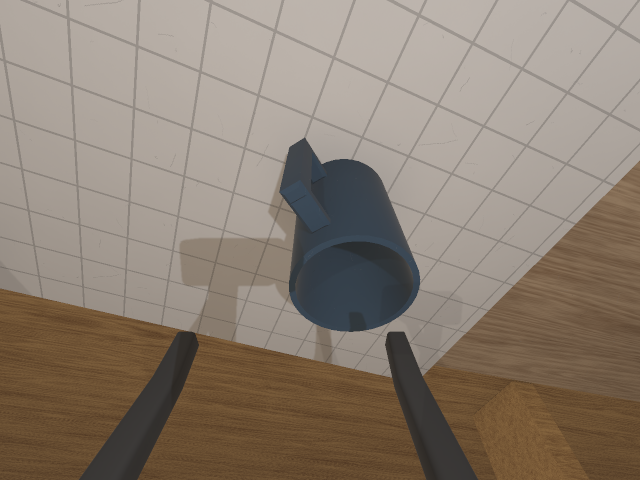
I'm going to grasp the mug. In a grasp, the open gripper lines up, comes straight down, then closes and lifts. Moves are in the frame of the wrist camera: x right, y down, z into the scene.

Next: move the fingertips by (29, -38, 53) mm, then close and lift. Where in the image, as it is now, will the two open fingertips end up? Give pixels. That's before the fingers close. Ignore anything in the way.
(284, 243) and (417, 243)

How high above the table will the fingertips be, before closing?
75 mm

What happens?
It's held firmly, and lifts cleanly.
